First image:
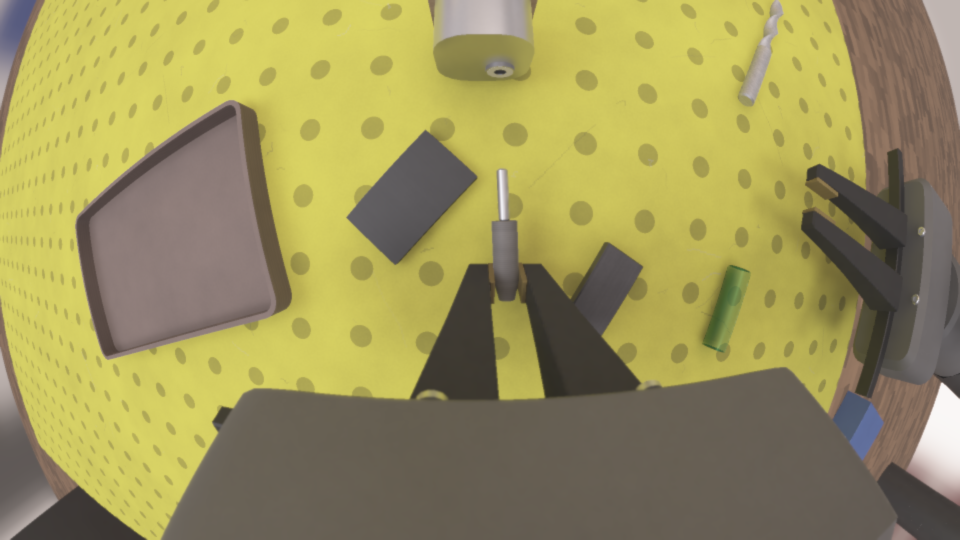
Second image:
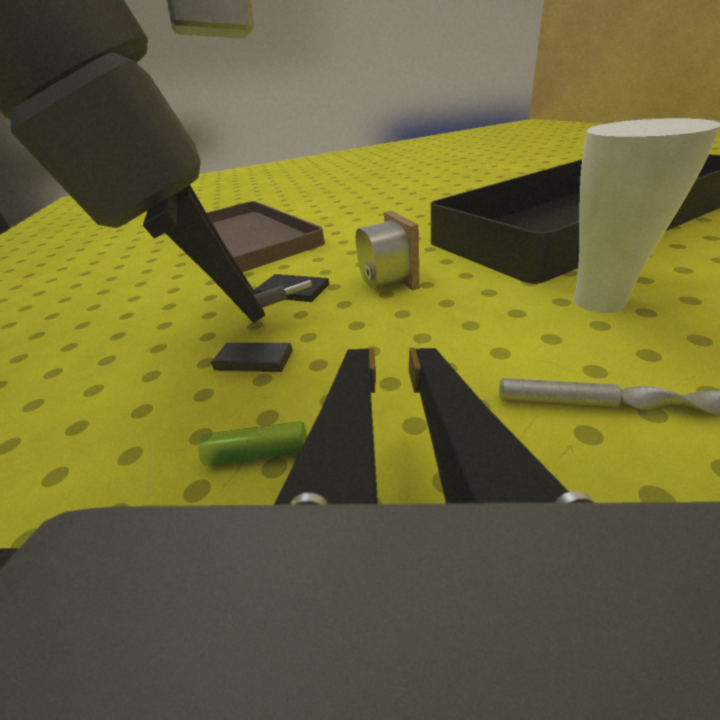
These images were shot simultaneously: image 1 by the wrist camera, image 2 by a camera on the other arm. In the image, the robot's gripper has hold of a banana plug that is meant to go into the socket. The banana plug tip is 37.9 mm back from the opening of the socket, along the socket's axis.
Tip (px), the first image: [502, 168]
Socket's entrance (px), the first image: [500, 72]
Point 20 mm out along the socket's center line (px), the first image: [501, 121]
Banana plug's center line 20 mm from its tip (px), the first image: [504, 226]
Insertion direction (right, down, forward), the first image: [-0.01, -0.99, -0.13]
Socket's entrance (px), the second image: [367, 272]
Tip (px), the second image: [311, 282]
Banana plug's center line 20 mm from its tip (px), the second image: [281, 293]
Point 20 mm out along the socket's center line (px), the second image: [339, 279]
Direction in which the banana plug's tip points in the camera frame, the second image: [0.90, -0.37, 0.22]
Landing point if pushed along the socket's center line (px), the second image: [367, 268]
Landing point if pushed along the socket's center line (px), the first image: [499, 69]
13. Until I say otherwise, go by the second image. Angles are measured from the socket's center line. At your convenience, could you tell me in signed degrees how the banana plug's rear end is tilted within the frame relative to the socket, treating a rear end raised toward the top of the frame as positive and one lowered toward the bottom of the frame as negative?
-4°
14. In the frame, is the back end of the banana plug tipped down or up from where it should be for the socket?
down
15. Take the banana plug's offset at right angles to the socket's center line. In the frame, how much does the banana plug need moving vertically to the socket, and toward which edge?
2 mm, toward the bottom edge
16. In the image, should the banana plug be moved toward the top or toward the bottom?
Bottom
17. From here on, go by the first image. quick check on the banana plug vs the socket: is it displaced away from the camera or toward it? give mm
toward the camera, 3 mm
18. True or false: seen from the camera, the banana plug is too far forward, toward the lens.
True
